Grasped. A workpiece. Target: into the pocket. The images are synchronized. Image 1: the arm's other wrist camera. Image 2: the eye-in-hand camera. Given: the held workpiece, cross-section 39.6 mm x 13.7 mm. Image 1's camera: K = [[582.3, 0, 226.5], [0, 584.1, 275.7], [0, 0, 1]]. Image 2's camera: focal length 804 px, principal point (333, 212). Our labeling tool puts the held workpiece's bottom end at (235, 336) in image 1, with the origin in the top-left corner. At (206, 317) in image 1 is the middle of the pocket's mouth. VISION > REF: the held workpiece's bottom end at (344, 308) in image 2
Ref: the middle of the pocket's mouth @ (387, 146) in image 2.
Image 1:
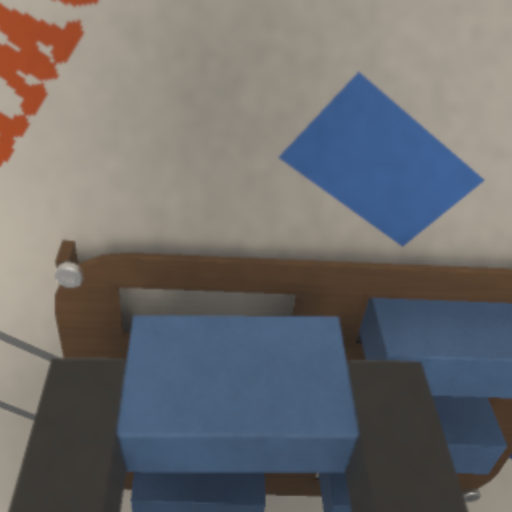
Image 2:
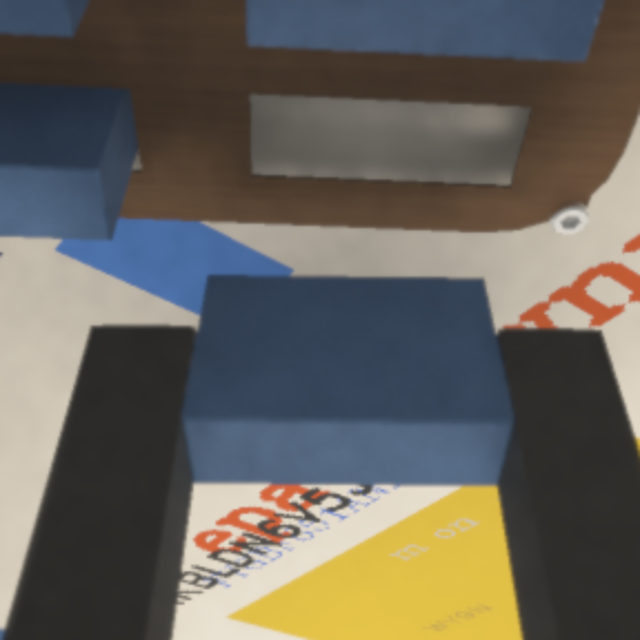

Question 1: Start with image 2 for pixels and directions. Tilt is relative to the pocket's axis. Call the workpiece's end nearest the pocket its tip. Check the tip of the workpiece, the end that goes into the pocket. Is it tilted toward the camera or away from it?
Away from it
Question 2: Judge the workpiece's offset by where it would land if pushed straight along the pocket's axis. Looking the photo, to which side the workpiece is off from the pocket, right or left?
Left
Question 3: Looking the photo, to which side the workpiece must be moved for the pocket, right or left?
Right
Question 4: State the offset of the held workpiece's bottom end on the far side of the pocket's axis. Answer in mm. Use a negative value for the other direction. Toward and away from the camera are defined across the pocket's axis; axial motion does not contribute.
14
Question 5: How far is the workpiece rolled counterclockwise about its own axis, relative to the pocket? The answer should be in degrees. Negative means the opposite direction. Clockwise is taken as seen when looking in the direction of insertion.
2
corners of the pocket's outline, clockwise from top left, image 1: (117, 289), (296, 297), (288, 343), (122, 337)
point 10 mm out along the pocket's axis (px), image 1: (205, 348)
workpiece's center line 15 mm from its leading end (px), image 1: (236, 401)
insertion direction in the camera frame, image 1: [0.00, -0.66, 0.75]
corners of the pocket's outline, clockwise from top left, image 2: (249, 97), (534, 110), (511, 191), (251, 180)
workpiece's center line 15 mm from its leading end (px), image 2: (346, 387)
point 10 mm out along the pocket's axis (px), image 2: (390, 189)
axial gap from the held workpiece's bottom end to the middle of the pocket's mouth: 20 mm
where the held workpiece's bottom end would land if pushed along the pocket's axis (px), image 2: (343, 215)
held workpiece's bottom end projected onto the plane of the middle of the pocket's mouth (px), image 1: (234, 271)
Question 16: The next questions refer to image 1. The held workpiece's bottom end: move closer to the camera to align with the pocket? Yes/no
no
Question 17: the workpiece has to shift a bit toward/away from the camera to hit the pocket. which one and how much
away, 15 mm
